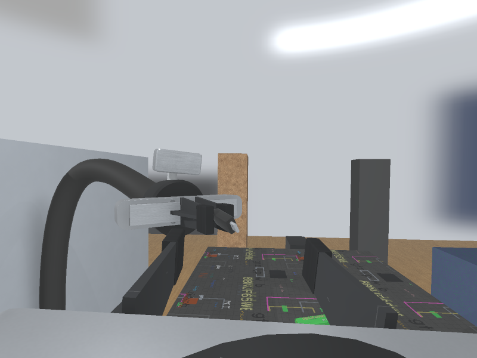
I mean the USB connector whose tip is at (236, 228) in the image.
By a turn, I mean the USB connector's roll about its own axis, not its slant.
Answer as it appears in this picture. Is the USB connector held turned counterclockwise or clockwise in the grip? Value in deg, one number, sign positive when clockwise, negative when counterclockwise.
-29

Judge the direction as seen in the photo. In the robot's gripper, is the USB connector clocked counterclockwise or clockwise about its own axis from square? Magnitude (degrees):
Counterclockwise, 29°
